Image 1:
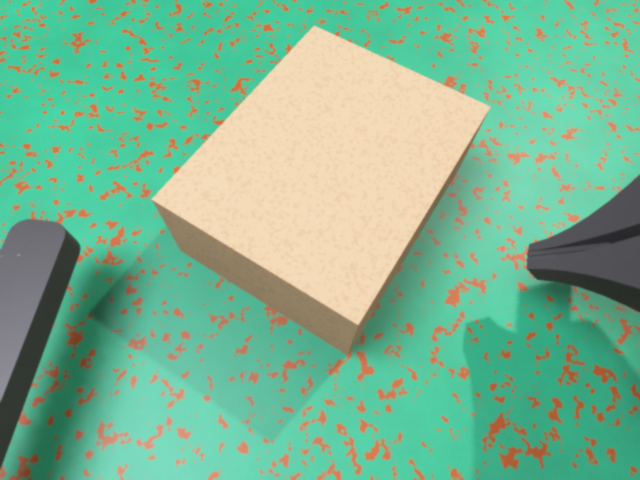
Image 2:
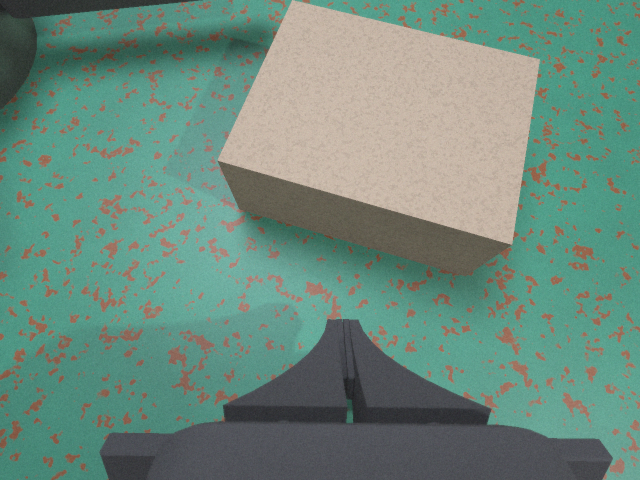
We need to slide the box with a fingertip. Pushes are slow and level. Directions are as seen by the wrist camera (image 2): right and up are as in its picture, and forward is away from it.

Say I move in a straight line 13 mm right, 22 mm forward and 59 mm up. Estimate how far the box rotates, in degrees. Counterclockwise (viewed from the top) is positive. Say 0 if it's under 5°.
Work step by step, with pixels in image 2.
The push goes from (342, 328) to (368, 184).
In image 2, it goes mostly up.
The center of mass is at (379, 139). Projected to the push's height, it's at (381, 130).
The push's line passes through the center of mass.
Pushing up, through the center of mass, slides it with almost no turn.
Answer: 0

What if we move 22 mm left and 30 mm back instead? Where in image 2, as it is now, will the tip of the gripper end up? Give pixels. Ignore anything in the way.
(278, 350)

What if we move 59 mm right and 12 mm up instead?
(492, 296)

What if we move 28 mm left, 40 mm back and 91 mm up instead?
(252, 42)

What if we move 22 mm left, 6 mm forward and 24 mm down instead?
(287, 384)

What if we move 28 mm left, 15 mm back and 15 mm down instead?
(263, 381)
